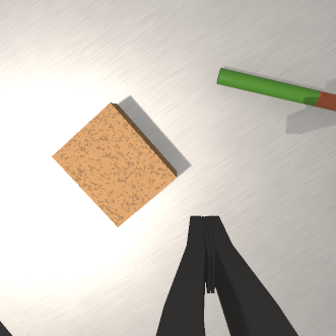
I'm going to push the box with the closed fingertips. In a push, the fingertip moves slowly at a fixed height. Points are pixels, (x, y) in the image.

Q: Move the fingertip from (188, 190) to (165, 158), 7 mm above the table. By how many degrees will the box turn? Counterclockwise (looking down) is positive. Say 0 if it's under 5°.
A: 19
